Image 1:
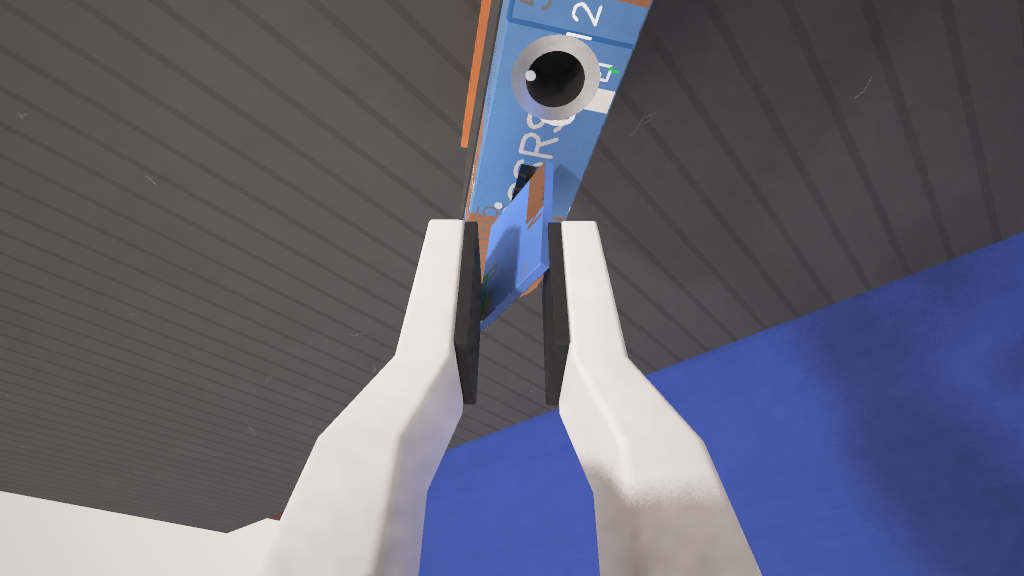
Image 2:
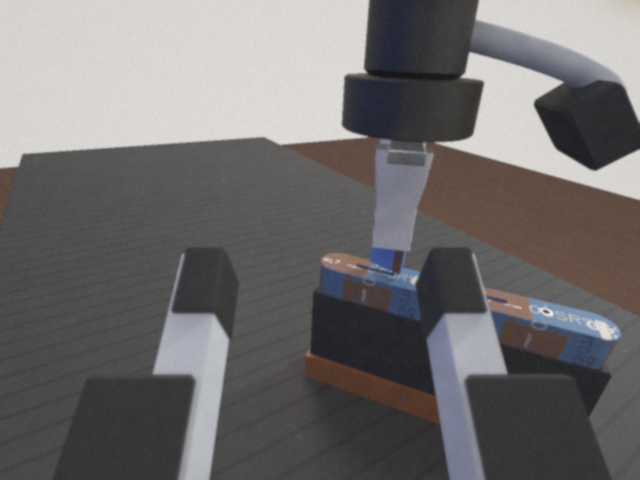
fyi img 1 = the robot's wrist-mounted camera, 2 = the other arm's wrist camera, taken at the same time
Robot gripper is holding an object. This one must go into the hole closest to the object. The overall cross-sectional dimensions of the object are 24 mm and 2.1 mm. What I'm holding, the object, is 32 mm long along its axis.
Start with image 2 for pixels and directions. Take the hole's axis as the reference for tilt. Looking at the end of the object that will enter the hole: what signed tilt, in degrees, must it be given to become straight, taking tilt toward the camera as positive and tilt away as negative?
-4°
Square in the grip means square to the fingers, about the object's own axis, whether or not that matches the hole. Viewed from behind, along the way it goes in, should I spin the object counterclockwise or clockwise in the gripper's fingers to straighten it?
counterclockwise
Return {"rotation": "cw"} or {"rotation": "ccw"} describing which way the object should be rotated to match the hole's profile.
{"rotation": "ccw"}
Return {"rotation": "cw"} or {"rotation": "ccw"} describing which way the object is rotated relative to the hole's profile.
{"rotation": "cw"}
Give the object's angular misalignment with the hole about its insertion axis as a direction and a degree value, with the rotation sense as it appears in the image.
clockwise 20 deg
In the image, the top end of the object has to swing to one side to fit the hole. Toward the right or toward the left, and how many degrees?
Toward the left, 2°
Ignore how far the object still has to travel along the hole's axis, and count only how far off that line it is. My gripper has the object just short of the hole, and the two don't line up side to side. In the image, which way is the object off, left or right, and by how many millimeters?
Right, 6.1 mm
